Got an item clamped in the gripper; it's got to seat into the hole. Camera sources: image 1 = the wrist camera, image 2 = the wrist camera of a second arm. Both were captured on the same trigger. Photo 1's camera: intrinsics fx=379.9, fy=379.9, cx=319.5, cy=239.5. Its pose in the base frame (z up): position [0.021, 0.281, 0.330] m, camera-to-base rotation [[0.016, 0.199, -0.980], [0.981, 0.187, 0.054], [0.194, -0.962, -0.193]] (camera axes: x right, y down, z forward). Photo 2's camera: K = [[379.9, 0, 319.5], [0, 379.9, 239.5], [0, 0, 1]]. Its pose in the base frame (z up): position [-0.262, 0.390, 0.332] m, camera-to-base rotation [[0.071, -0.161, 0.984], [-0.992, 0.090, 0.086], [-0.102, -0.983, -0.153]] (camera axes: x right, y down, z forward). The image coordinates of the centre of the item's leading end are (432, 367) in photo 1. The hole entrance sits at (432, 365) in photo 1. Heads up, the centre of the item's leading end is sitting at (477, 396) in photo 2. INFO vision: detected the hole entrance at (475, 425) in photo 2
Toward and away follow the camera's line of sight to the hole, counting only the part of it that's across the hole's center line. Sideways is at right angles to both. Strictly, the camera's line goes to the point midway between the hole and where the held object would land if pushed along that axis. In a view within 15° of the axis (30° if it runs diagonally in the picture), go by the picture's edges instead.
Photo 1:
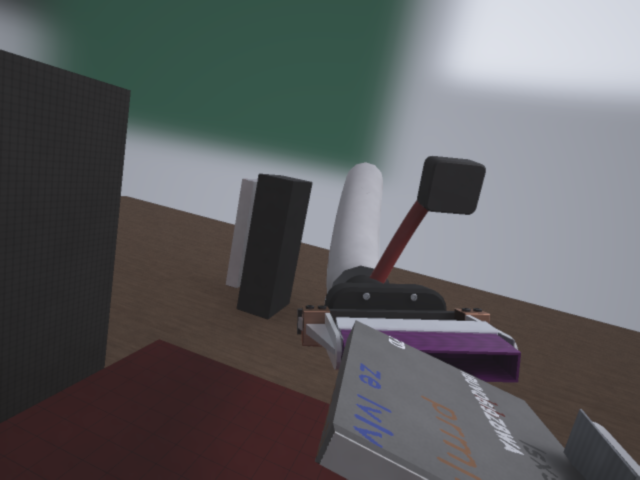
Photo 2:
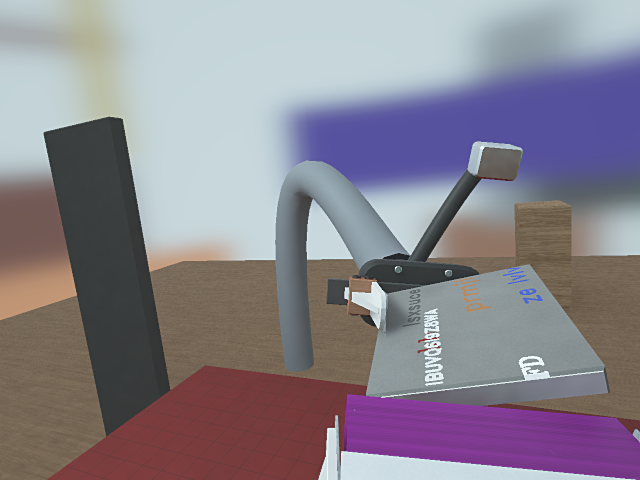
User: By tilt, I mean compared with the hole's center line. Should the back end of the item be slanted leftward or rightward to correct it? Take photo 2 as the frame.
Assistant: It should be slanted leftward.
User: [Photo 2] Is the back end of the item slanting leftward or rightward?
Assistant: It slants rightward.
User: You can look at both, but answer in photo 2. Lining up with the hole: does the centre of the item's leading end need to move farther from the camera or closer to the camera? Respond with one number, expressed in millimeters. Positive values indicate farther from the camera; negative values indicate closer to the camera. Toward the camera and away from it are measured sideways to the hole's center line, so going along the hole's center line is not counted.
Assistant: +1
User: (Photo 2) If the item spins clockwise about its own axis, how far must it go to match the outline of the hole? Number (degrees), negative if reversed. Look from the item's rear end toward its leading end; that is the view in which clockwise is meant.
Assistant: -22
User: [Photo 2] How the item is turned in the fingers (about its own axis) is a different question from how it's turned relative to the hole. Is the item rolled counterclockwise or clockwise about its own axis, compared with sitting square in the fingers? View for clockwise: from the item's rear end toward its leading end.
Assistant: Clockwise
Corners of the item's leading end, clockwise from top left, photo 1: (356, 321), (520, 400), (512, 416), (348, 337)
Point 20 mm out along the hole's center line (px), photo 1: (447, 386)
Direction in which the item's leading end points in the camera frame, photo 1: [0.15, -0.04, 0.99]
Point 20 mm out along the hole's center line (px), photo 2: (458, 388)
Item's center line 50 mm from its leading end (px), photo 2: (463, 325)
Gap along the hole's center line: 11 mm
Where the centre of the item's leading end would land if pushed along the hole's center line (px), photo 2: (488, 417)
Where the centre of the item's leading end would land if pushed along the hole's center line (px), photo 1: (425, 357)
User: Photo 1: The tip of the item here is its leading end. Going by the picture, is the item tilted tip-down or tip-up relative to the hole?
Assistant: tip-down
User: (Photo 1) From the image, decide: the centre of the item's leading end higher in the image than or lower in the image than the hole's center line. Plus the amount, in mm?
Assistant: Higher, 4 mm
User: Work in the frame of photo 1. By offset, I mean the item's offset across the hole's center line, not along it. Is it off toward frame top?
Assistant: Yes
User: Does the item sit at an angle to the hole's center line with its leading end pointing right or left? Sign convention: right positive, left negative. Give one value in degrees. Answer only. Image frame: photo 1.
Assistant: +10
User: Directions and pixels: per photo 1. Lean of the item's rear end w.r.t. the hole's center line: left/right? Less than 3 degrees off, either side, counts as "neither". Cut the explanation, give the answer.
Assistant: Left
